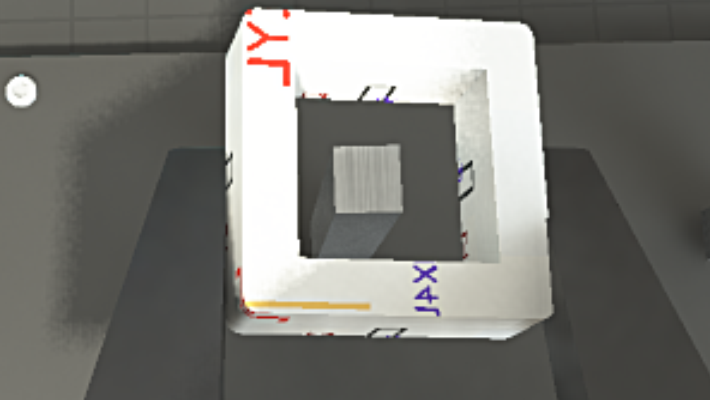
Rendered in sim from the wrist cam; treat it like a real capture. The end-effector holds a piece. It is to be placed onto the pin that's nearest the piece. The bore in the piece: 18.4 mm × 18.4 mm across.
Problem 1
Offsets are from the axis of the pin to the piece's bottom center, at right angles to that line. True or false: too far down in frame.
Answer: True
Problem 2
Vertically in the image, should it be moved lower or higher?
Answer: Higher
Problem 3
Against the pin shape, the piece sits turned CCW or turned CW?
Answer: CW
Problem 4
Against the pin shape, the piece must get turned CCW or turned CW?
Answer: CCW
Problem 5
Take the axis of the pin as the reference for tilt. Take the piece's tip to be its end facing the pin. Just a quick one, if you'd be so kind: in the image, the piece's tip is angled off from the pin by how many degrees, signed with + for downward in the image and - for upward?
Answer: +6°
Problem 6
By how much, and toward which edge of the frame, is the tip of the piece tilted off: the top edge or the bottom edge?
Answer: 6° toward the bottom edge
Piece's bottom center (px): [368, 190]
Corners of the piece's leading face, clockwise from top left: [225, 47], [496, 61], [517, 339], [225, 333]
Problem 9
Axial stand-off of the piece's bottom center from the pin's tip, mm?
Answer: Can't tell exactly from nearly end-on: probably 1 to 18 mm. A side view would settle it.
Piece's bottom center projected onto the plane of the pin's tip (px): [362, 202]
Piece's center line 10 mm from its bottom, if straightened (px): [376, 173]
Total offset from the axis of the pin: 2.5 mm
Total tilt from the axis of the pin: 11 deg
